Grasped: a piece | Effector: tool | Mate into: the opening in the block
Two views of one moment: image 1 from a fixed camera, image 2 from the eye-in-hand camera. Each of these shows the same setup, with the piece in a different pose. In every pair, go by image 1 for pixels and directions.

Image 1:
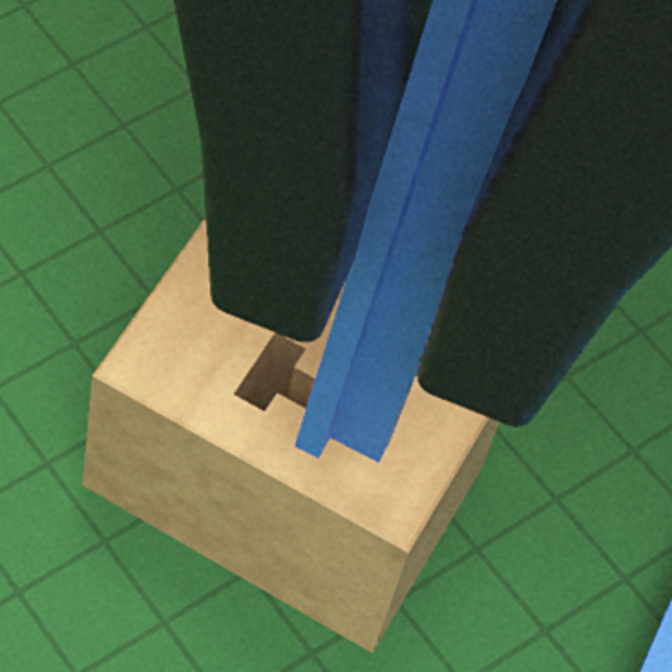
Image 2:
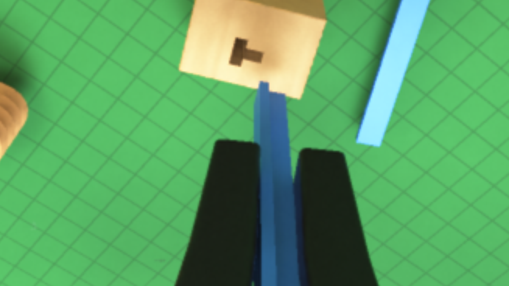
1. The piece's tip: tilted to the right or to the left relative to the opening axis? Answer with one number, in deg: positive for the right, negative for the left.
-2
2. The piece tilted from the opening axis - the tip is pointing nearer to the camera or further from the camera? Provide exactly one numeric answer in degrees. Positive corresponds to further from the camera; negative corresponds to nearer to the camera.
1
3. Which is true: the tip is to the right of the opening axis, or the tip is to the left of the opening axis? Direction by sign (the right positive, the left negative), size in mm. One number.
5.9
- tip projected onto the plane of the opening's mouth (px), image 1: (337, 471)

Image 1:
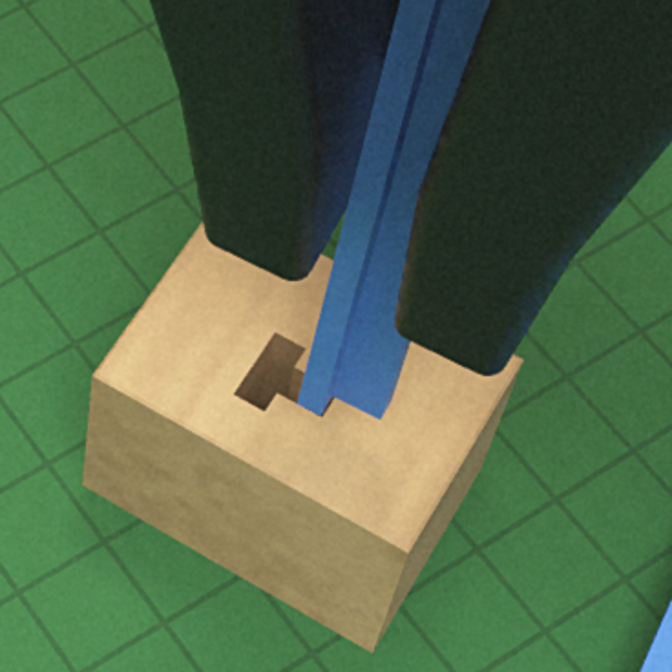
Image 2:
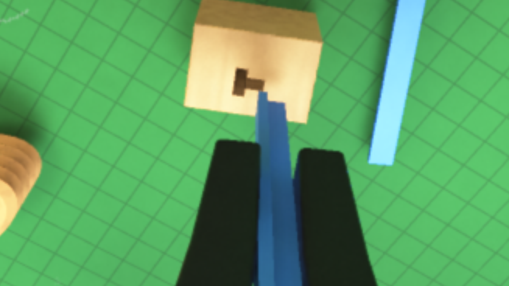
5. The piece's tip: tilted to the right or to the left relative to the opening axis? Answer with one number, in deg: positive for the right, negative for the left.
0
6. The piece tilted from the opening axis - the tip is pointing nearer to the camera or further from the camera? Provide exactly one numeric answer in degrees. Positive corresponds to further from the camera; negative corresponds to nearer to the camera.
0
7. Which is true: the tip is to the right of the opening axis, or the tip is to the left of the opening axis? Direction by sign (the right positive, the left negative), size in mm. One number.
5.2
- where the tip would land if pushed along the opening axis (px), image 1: (340, 428)

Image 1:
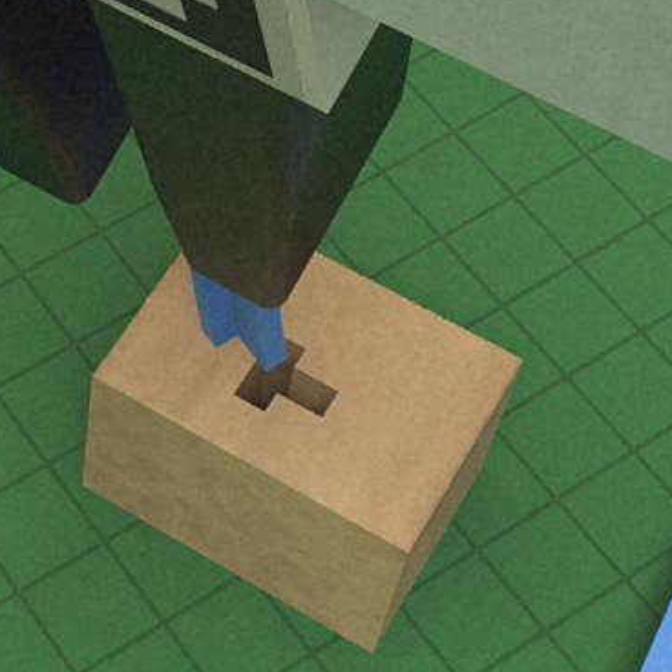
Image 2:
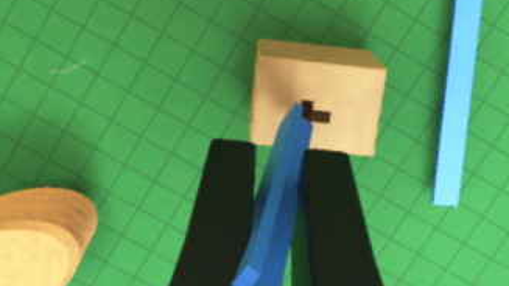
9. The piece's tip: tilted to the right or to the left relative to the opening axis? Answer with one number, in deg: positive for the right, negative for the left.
11
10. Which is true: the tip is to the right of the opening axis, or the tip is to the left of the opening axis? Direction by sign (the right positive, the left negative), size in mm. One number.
-4.2
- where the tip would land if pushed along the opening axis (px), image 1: (250, 362)

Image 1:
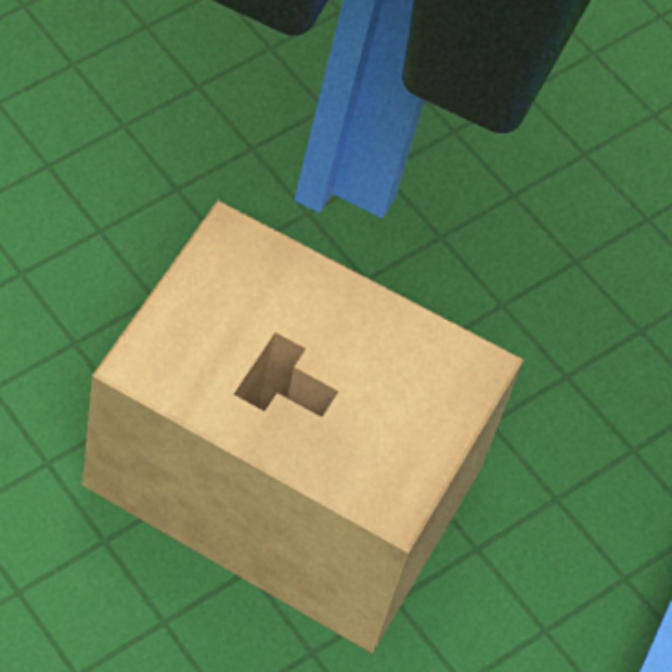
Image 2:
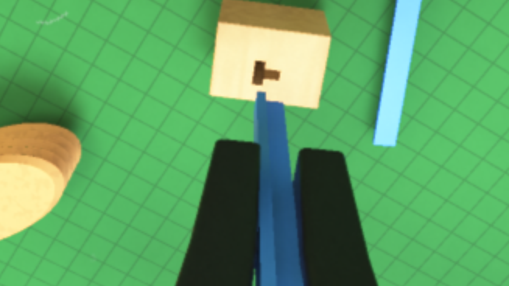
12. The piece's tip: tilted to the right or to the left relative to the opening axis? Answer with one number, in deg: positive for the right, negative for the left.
-1
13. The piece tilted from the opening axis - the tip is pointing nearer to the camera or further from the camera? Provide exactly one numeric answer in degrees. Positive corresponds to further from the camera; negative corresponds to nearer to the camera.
0
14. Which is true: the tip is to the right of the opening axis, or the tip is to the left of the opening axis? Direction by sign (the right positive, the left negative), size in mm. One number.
1.1
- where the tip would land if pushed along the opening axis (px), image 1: (312, 350)

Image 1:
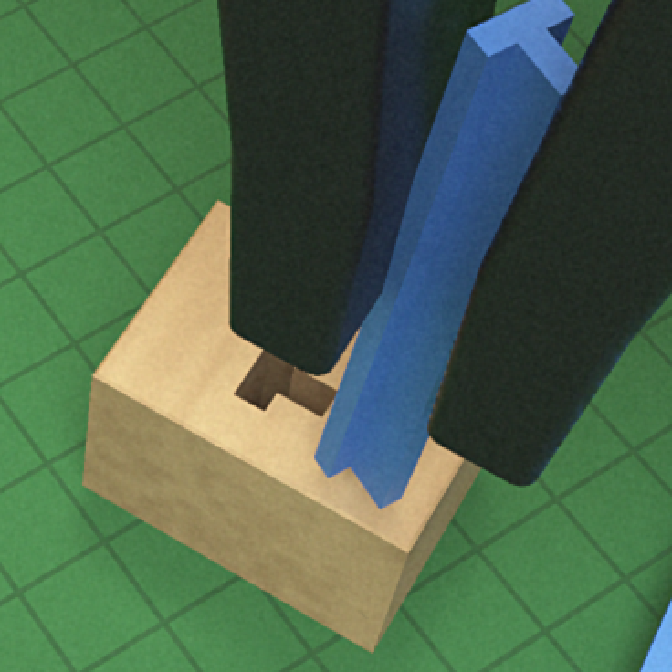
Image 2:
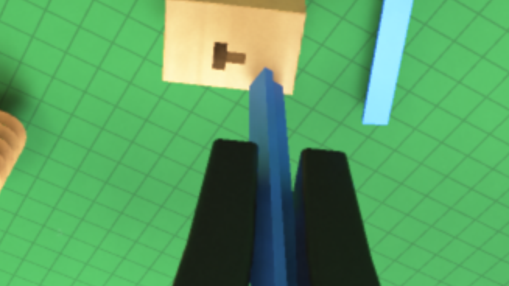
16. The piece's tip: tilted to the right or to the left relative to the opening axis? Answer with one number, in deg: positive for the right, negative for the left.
-2
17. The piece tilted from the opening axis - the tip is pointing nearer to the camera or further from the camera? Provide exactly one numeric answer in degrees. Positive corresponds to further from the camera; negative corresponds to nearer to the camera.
2
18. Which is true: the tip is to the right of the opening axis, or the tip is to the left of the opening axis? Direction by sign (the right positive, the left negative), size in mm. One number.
8.7
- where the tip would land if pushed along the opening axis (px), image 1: (365, 480)
